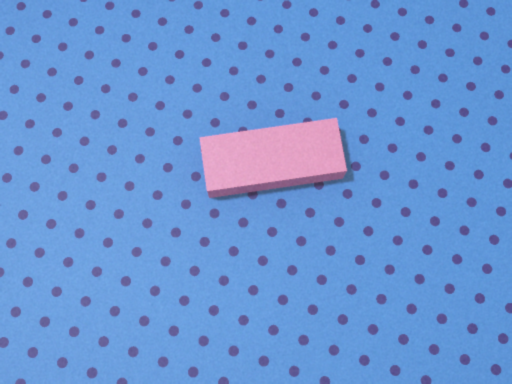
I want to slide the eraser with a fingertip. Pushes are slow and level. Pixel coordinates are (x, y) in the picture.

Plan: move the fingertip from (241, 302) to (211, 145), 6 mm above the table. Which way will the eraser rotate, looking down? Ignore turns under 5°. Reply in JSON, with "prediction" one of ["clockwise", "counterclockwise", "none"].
{"prediction": "clockwise"}
